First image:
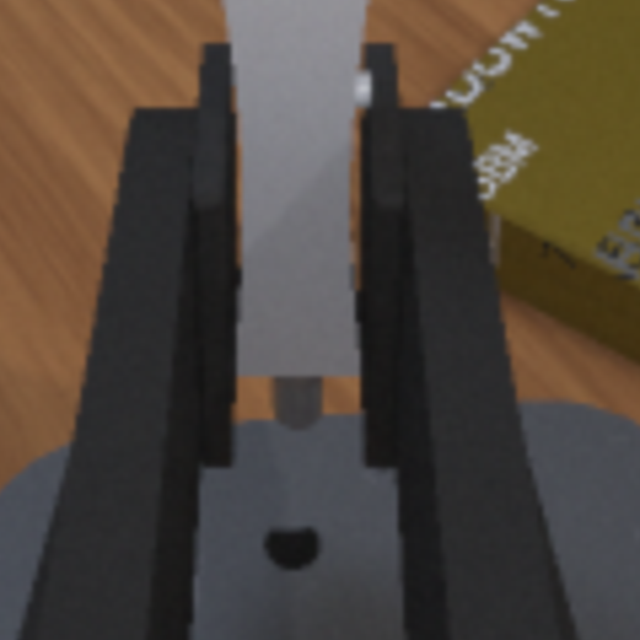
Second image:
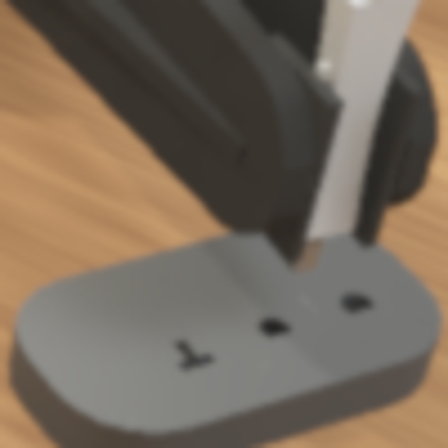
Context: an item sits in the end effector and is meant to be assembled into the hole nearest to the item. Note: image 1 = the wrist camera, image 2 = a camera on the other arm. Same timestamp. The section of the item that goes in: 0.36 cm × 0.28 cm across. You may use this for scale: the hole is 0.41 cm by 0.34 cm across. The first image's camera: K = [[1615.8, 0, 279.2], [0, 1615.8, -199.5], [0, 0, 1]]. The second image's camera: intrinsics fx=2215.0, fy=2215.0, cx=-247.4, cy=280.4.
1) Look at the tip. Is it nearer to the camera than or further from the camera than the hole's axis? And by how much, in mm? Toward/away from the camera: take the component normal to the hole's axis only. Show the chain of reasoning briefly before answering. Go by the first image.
The first image: tip at [297, 409], hole at [292, 544]
The second image: tip at [300, 266], hole at [274, 328]
Let g be the gap along the axis, d the offset away from the first image's camera, and s the offset to the right in the first image
s ≈ 0.4 mm
In the first image it looks 8.7 mm out along the axis: 0.58 g + 0.81 d = 8.7
In the second image it looks 8.2 mm out along the axis: 0.78 g - 0.48 d - 0.4 s = 8.2
Solving: g = 12.0 mm, d = 2.1 mm
Answer: 2.1 mm further

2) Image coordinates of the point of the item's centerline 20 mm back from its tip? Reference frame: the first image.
[296, 201]

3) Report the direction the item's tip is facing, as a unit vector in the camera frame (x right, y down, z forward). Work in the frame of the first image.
[0.01, 0.86, 0.50]

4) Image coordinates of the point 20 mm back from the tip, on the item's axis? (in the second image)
[336, 133]

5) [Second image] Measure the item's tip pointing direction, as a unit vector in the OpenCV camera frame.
[-0.06, 0.78, 0.63]

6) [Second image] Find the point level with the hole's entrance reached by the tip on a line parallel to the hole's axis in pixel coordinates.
[280, 339]

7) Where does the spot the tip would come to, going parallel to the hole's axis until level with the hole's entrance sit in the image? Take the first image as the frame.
[297, 519]

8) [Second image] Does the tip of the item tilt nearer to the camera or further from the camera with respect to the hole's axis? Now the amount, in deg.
1° nearer

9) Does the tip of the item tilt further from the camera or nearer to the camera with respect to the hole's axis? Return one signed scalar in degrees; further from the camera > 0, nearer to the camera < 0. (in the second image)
-1
